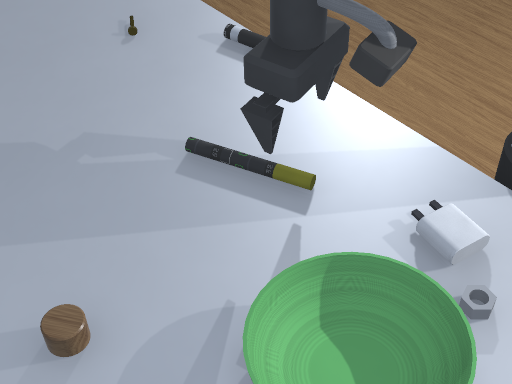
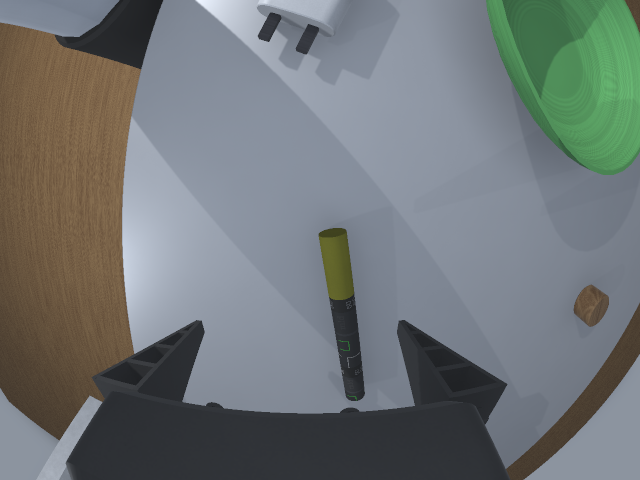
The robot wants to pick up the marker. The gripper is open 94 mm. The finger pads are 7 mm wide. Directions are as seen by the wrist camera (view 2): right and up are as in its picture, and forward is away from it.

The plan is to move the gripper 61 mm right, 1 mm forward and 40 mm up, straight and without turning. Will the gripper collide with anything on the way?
No

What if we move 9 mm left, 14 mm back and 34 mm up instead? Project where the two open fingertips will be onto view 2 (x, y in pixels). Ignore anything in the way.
[169, 257] and [388, 256]

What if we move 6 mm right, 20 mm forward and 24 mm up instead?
[225, 273] and [400, 271]
